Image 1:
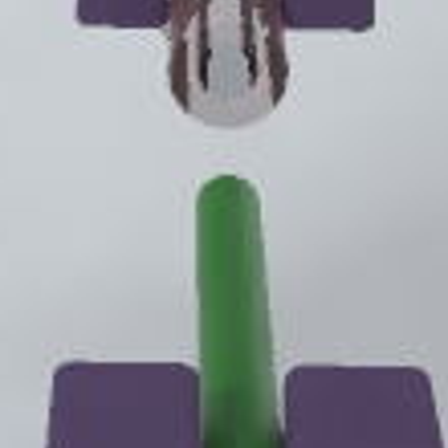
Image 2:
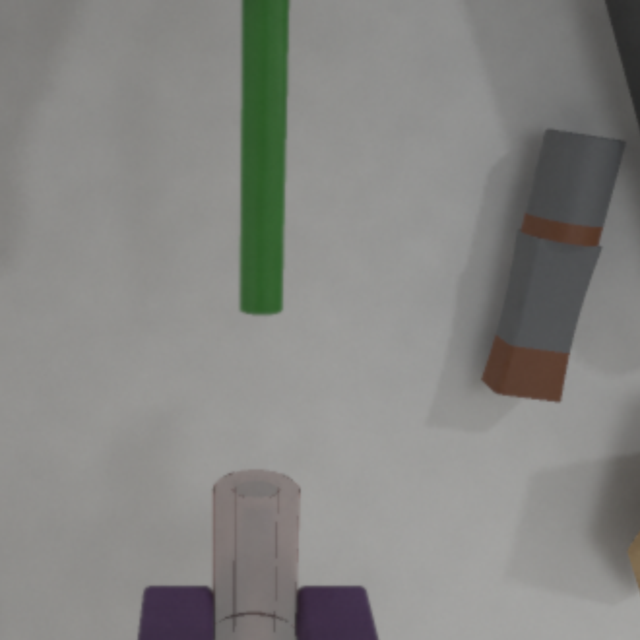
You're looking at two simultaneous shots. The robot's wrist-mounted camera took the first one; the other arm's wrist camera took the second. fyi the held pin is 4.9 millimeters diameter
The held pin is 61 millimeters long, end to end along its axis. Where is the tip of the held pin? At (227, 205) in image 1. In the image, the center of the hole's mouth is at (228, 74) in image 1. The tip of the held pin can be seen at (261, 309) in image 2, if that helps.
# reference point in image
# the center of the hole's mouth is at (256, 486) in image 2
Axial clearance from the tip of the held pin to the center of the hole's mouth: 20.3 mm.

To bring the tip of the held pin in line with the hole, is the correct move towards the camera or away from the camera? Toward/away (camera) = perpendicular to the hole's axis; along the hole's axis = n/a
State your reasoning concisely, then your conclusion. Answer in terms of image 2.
Image 2: tip at (261, 309), hole at (256, 486)
Image 1: tip at (227, 205), hole at (228, 74)
Let g be the gap along the axis, d the offset away from image 2's camera, and s the offset to the right in image 2
s ≈ 0.2 mm
In image 2 it looks 19.9 mm out along the axis: 0.91 g + 0.42 d = 19.9
In image 1 it looks 9.9 mm out along the axis: 0.33 g + 0.94 d - 0.12 s = 9.9
Solving: g = 20.3 mm, d = 3.4 mm
So: Towards
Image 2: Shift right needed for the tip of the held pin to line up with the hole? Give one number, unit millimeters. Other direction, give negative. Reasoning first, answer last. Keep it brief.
Tip at (261, 309), hole at (256, 486)
Gap along the axis ≈ 20.3 mm
Pushed straight in, it lands at (258, 473)
Its miss has a component of 1.9 px right
Scale that way ≈ 8.45 px/mm
Offset = 1.9 / 8.45 = 0.2 mm
So: -0.2
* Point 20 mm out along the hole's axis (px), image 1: (233, 160)
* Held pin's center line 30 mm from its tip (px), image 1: (237, 394)
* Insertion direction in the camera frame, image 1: [0.01, -0.27, 0.96]
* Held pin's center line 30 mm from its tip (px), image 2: (265, 28)
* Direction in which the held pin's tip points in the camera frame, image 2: [0.00, 0.95, 0.33]
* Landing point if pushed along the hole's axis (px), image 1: (222, 112)
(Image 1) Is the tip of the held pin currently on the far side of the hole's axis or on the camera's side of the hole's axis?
Far side
